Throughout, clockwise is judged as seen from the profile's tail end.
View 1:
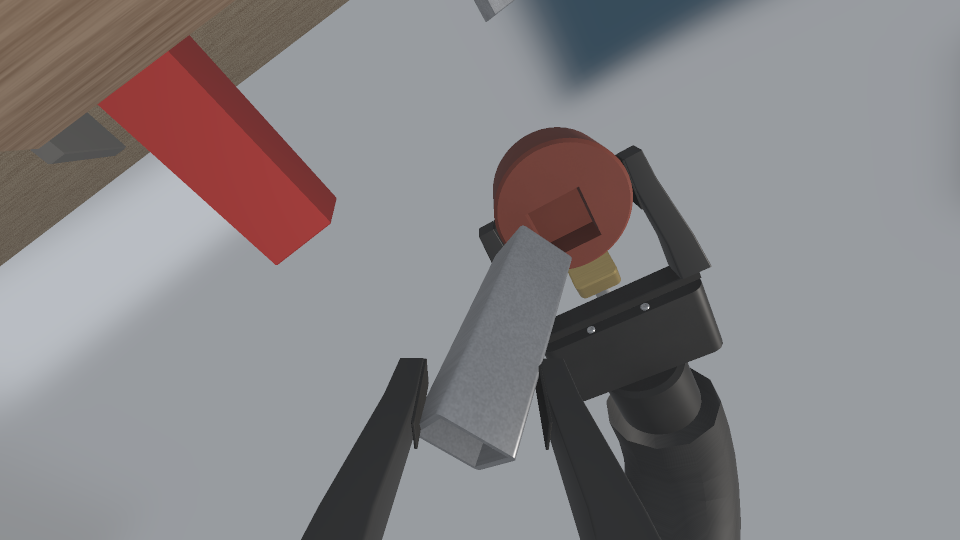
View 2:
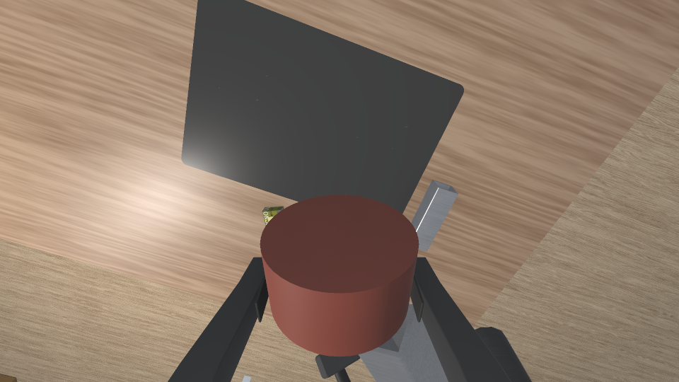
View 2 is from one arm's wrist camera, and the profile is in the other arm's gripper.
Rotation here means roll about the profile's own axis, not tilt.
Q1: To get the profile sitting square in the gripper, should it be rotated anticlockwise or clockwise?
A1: anticlockwise
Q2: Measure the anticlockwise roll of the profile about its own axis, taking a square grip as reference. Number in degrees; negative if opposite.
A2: -27
